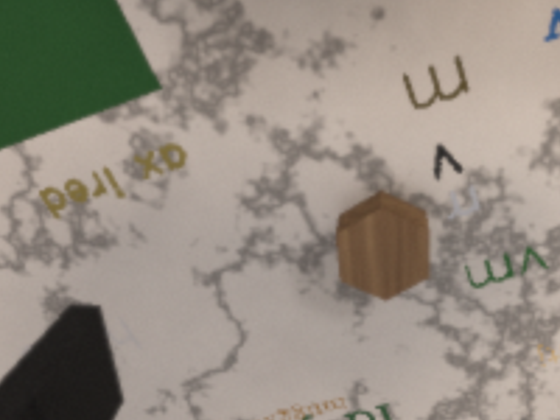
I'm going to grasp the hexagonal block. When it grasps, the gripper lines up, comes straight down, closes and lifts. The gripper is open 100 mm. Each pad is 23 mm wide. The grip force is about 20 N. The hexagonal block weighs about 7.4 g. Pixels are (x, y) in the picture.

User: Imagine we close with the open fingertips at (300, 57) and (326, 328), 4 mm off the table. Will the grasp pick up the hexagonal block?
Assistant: No.
